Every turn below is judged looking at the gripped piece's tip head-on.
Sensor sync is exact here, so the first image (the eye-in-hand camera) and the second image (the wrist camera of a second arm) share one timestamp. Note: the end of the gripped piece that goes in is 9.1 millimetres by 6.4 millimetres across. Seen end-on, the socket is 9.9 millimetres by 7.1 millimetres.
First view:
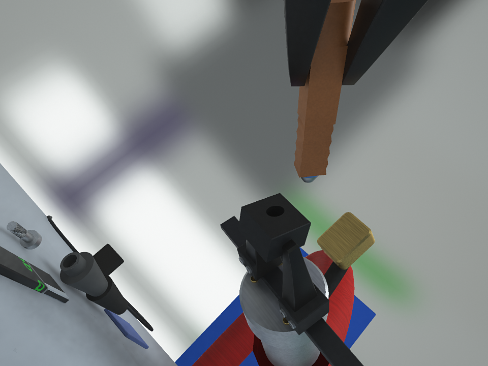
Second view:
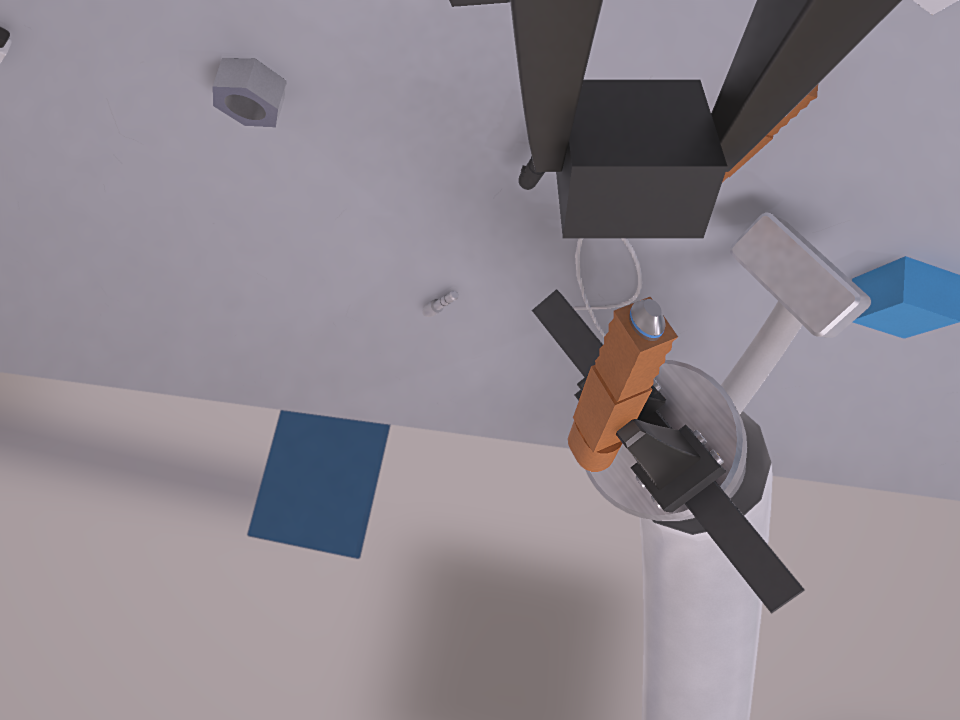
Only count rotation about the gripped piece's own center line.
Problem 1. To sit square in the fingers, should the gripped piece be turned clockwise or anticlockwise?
Anticlockwise
